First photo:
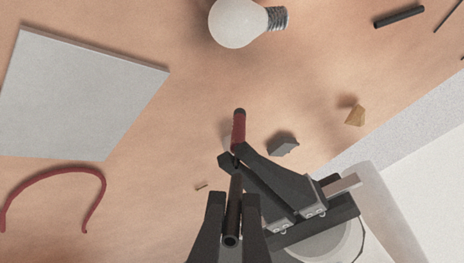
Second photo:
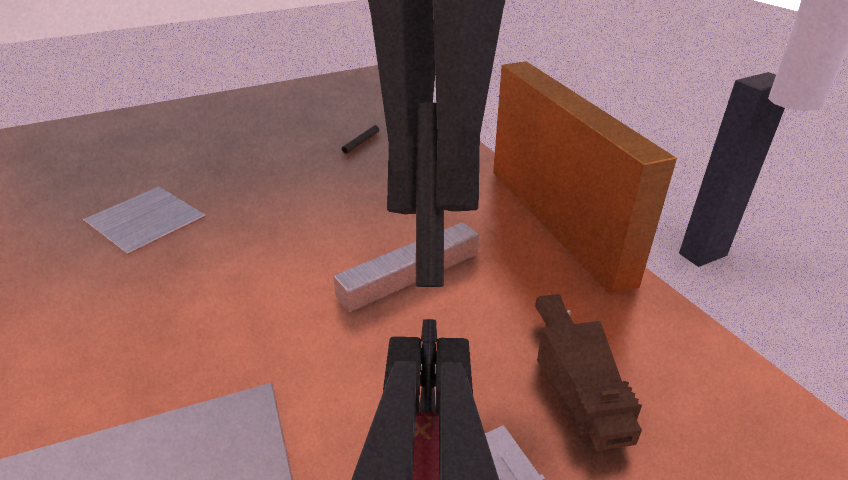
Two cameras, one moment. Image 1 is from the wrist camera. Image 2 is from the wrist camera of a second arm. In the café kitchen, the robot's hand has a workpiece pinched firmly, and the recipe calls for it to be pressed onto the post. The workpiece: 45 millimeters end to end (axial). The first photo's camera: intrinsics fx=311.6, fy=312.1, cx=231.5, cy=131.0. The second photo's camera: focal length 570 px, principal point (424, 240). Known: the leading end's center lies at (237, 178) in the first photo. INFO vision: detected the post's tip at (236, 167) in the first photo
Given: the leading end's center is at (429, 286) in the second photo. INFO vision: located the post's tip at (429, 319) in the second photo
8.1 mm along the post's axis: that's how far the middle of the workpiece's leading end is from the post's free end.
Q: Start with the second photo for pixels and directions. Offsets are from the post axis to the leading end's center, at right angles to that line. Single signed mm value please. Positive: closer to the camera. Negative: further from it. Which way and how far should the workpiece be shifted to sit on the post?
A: -1.8
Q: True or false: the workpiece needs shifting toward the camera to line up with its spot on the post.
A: False
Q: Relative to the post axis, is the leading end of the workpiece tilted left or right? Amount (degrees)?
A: Right, 1 degree
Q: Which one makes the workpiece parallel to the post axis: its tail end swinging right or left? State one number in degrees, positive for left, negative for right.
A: -1
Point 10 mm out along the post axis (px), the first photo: (235, 178)
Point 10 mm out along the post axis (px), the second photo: (430, 279)
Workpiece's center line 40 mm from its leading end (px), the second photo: (430, 127)
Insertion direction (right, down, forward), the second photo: [-0.02, 1.00, -0.06]
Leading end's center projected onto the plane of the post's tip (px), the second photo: (428, 320)
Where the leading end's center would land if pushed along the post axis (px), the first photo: (237, 170)
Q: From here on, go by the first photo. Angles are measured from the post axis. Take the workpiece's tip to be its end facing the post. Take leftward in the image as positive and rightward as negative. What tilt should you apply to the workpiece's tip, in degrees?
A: 2°
